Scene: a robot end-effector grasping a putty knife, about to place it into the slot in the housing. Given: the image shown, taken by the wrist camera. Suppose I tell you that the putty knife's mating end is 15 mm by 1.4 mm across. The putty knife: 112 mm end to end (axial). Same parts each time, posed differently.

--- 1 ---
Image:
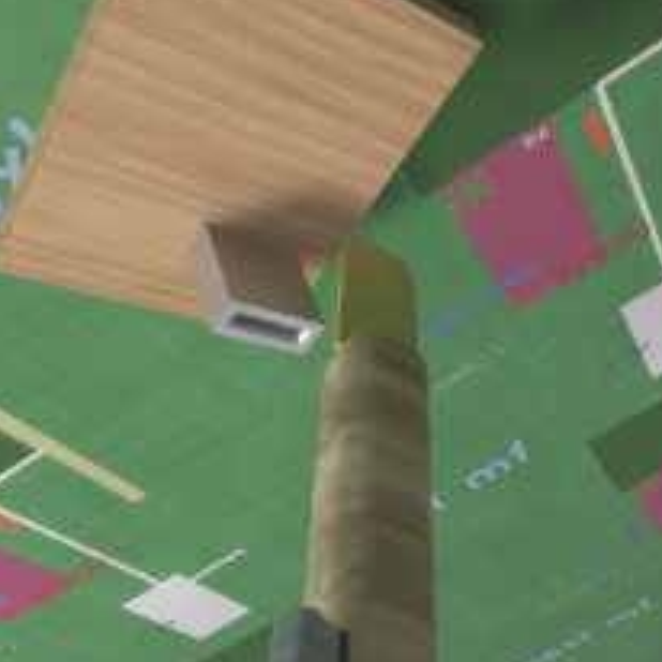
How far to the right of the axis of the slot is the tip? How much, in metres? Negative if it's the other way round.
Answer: 0.0257
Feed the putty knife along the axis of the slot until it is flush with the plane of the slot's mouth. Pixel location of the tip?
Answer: (362, 212)

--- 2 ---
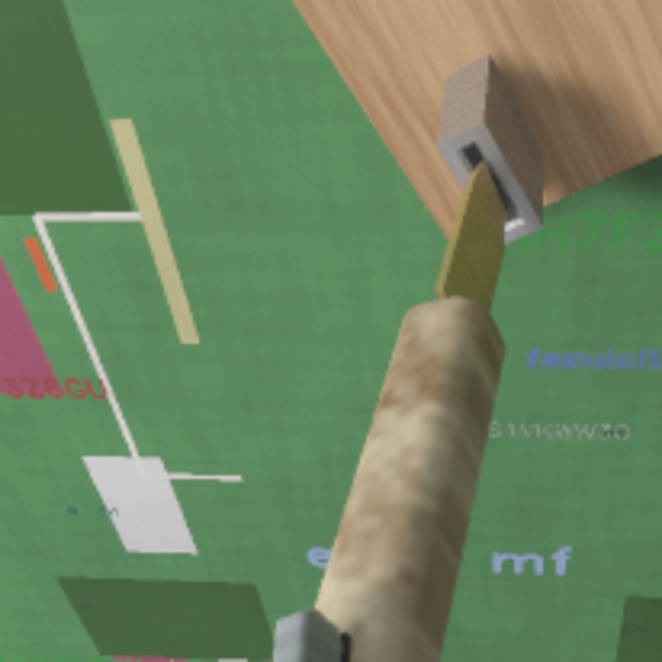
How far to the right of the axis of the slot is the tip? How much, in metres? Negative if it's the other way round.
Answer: 0.0004
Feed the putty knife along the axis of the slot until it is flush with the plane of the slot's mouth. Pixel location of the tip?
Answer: (493, 186)

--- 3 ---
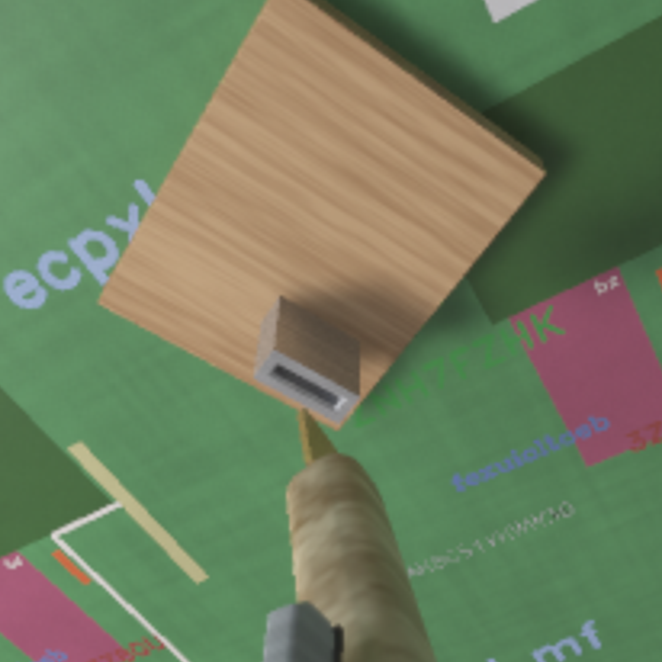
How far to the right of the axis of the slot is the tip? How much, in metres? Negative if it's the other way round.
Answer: 0.0030
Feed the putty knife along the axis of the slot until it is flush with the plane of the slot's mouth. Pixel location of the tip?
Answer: (321, 370)

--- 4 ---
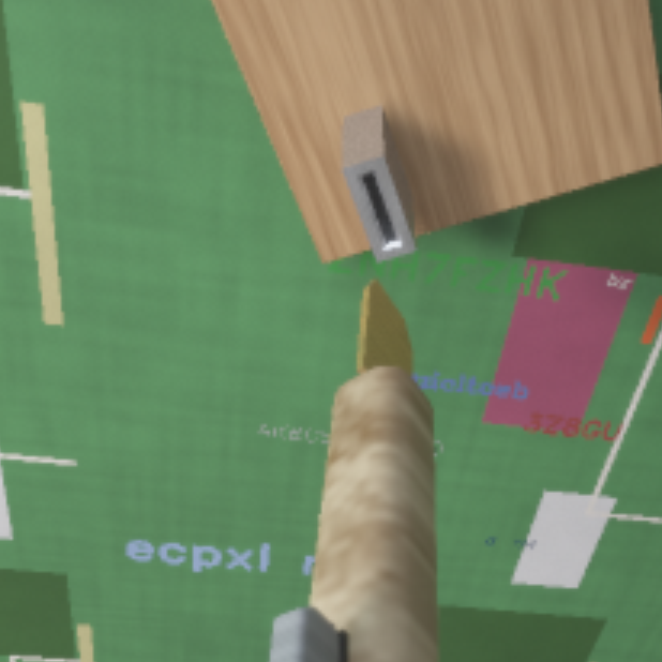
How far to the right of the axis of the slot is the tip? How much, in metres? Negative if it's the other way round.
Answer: 0.0013
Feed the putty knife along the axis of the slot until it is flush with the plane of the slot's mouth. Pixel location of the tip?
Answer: (387, 227)

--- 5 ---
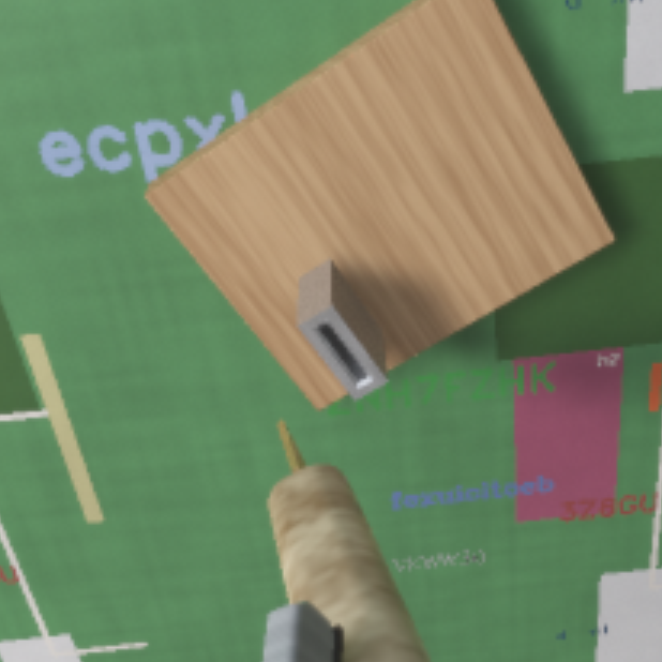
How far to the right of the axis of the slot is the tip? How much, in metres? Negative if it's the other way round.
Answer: -0.0108
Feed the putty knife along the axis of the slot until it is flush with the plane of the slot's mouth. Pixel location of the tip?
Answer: (294, 383)

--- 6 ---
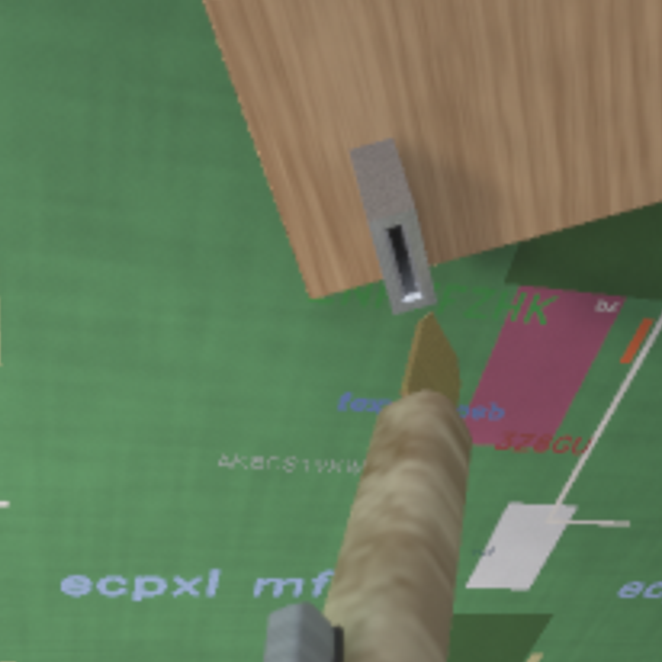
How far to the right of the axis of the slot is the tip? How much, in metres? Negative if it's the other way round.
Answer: 0.0033
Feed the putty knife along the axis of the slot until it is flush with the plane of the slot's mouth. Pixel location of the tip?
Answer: (436, 312)
